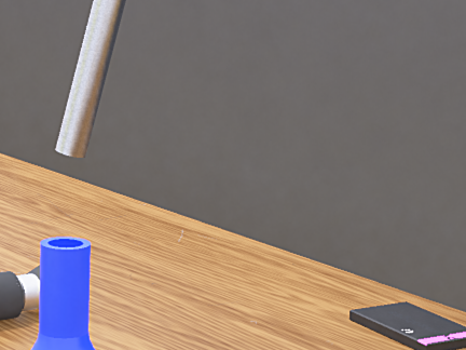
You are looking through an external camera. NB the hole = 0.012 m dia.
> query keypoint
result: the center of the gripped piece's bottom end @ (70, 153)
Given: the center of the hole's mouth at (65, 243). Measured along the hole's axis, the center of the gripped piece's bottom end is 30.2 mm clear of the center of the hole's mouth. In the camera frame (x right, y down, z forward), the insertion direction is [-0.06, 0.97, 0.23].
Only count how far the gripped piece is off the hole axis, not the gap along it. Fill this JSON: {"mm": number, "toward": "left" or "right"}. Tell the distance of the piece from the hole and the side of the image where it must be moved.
{"mm": 1.0, "toward": "left"}
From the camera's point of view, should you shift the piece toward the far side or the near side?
The near side
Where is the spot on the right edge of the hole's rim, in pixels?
(83, 243)
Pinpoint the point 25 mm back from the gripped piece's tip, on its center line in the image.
(88, 81)
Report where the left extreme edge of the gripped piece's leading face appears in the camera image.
(55, 149)
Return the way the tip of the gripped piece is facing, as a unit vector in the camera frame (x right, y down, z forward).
[-0.28, 0.94, 0.20]
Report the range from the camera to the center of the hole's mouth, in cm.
53.5 cm
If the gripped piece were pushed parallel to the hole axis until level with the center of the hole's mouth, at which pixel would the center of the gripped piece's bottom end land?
(68, 240)
